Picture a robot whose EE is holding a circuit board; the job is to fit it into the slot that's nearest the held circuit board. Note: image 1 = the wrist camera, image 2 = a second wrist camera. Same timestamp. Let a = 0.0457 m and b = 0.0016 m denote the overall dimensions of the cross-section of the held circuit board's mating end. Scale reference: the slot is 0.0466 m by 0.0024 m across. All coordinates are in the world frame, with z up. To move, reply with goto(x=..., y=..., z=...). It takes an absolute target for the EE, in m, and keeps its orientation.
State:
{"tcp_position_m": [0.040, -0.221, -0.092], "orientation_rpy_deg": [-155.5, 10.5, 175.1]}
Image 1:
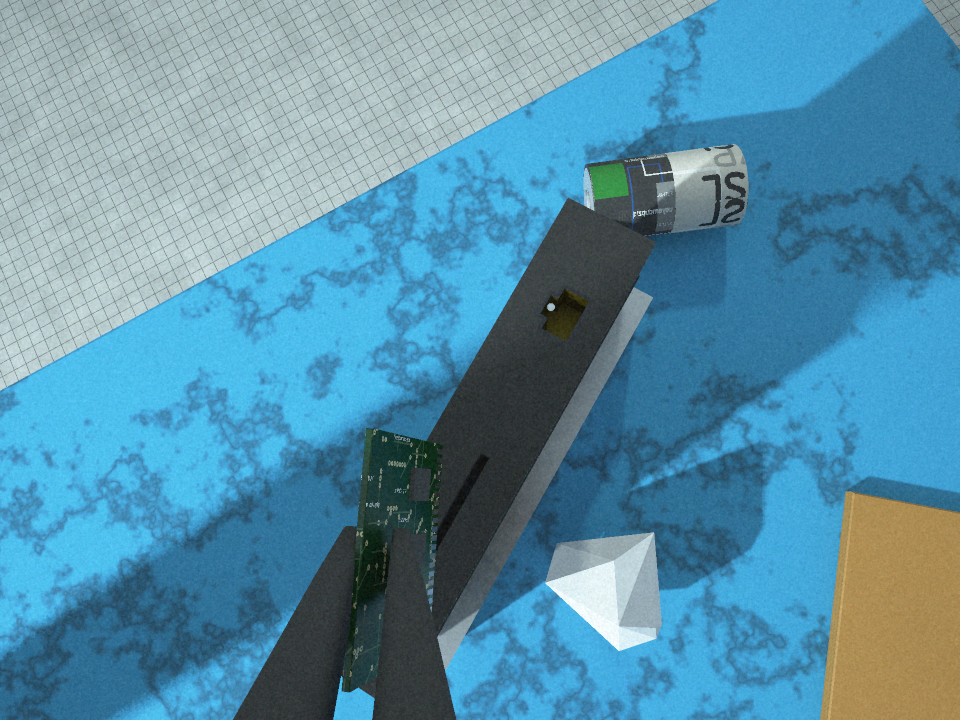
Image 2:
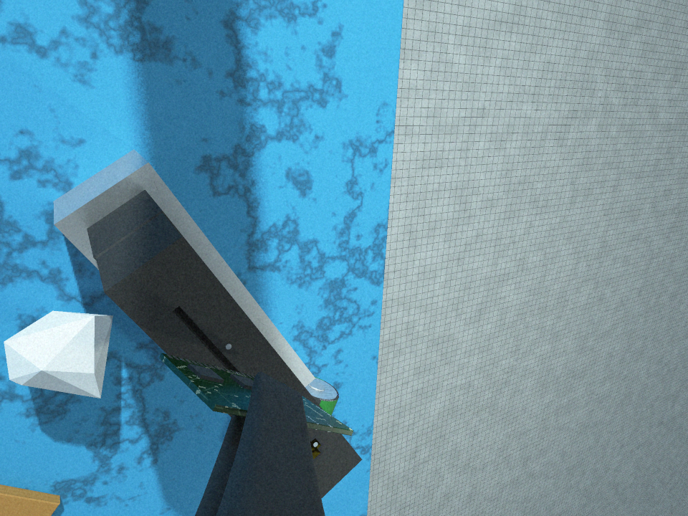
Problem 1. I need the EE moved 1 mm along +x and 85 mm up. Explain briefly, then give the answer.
Now at [0.040, -0.221, -0.092]
Move by [0.001, 0.000, 0.085]
x: 0.040 + 0.001 = 0.041
y: -0.221 + 0.000 = -0.221
z: -0.092 + 0.085 = -0.007
So: goto(x=0.041, y=-0.221, z=-0.007)
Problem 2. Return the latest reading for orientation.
[-155.5, 10.5, 175.1]
